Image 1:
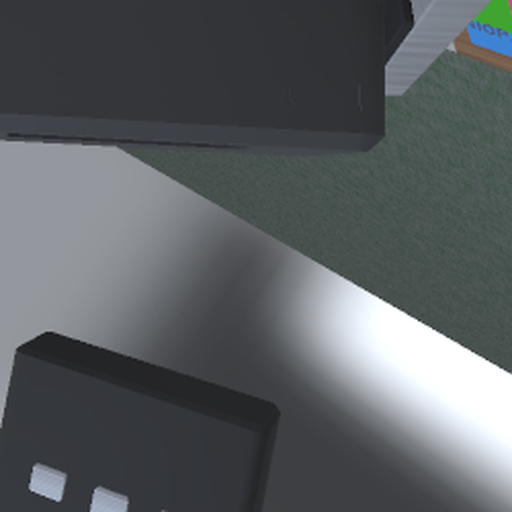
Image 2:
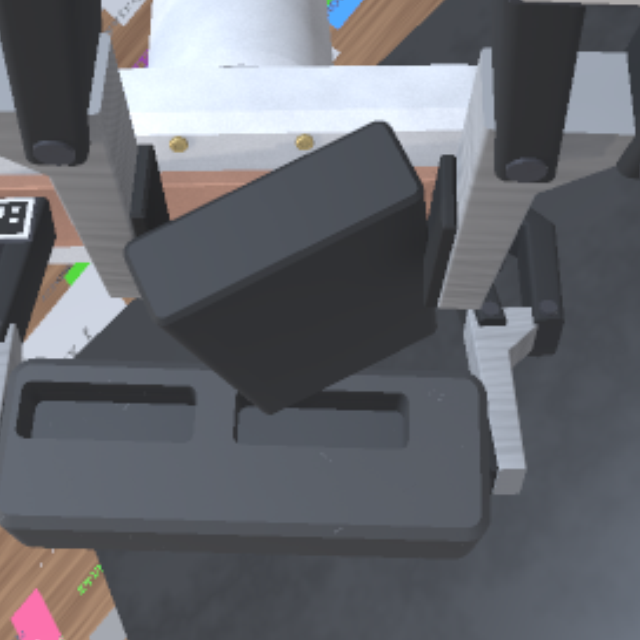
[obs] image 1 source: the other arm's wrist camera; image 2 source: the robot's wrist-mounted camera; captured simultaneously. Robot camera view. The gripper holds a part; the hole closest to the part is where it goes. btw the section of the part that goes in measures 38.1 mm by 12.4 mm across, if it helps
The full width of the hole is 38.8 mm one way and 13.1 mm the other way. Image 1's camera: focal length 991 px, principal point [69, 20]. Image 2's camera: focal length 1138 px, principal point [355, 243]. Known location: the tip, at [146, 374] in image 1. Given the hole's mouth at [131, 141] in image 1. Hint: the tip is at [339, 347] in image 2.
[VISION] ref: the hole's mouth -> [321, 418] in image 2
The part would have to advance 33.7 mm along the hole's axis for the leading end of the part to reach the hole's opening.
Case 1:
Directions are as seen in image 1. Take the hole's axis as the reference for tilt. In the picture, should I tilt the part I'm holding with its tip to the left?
Yes

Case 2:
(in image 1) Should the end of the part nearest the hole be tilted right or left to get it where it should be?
left

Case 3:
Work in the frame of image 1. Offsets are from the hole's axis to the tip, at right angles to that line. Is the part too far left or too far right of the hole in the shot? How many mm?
Right, 4 mm

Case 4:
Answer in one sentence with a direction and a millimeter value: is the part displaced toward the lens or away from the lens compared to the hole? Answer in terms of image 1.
It is displaced 4 mm toward the lens.

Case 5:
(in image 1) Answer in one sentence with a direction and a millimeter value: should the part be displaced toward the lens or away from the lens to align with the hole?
It should be displaced 4 mm away from the lens.

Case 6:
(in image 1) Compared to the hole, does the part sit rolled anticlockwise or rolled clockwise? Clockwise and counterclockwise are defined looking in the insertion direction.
Anticlockwise

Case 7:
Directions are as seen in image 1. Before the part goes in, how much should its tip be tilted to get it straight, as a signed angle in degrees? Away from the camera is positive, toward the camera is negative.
+8°

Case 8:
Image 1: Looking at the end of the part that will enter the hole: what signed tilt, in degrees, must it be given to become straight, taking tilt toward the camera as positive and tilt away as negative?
-8°

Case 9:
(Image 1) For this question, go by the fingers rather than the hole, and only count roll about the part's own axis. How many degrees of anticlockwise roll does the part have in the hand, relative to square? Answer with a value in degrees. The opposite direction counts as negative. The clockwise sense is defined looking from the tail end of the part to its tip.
28
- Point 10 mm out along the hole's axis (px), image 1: [128, 206]
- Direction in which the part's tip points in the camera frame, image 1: [0.19, -0.98, 0.02]
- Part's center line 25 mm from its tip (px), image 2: [325, 319]
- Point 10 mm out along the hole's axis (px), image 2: [322, 404]
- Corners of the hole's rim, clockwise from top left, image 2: [236, 387], [408, 392], [409, 449], [232, 444]
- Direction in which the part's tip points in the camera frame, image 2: [0.09, 0.28, 0.96]
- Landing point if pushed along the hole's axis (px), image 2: [335, 398]
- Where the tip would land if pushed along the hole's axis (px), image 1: [155, 141]
